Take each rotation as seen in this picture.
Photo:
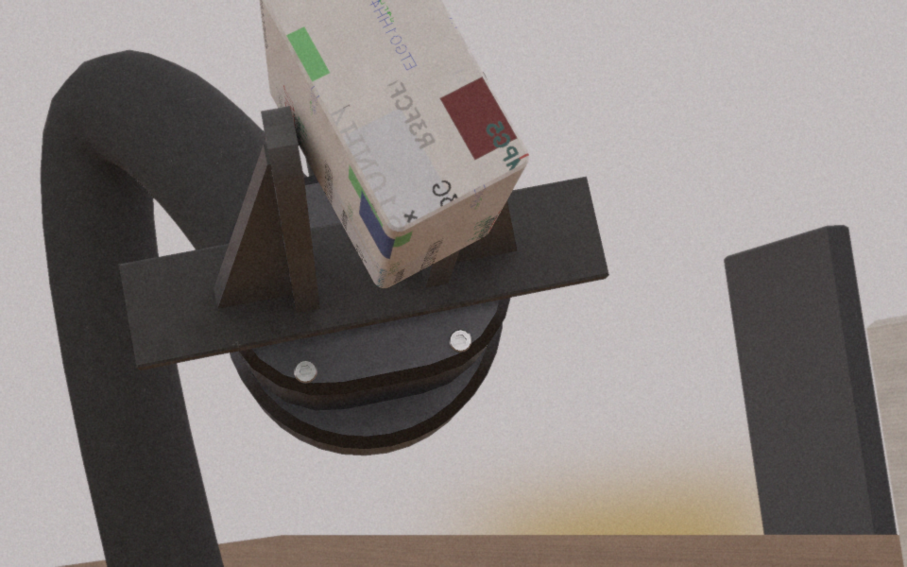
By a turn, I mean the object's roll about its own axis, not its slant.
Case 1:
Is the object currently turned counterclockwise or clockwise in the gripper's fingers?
counterclockwise
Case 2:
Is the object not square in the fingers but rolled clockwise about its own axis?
no
